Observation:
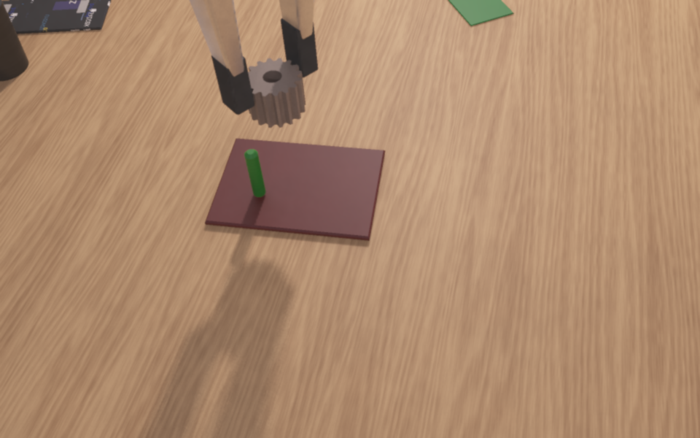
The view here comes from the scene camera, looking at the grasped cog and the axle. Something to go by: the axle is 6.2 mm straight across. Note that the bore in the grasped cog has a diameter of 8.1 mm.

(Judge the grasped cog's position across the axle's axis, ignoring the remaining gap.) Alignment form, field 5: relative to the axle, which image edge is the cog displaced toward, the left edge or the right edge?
Right edge
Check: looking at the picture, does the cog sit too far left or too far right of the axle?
Too far right
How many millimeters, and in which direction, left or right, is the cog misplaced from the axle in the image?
15 mm, right
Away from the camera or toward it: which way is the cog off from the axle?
away
